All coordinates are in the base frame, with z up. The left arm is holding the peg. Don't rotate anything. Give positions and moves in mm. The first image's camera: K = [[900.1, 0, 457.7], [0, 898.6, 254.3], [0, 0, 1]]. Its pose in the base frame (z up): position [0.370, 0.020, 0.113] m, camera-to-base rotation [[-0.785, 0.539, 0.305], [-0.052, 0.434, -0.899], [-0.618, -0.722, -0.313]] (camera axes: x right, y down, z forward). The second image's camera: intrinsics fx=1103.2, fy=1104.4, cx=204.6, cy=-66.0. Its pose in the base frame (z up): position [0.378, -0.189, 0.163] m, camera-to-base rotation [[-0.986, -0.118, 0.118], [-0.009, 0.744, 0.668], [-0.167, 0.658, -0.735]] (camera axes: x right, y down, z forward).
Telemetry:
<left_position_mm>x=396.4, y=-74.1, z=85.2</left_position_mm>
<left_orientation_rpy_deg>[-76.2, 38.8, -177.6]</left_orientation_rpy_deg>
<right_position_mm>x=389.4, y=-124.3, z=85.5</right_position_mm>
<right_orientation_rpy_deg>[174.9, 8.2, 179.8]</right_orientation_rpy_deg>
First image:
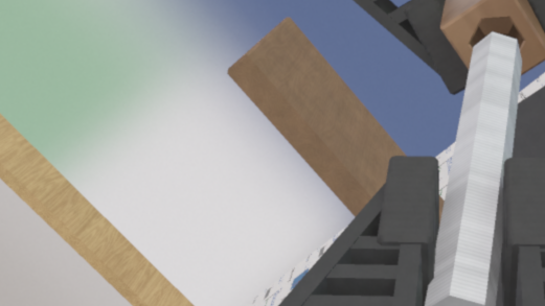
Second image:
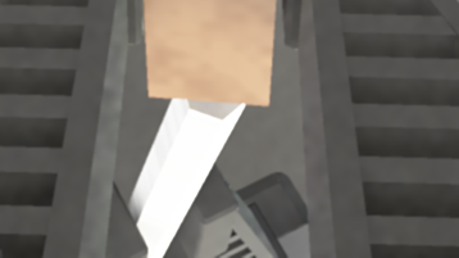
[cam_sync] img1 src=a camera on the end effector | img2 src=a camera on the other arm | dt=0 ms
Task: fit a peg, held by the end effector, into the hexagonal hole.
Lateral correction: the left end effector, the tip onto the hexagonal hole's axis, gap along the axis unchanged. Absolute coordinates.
x=396.4, y=-74.1, z=85.3

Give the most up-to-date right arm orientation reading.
[174.9, 8.2, 179.8]

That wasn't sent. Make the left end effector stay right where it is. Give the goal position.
x=396.4, y=-74.1, z=85.2
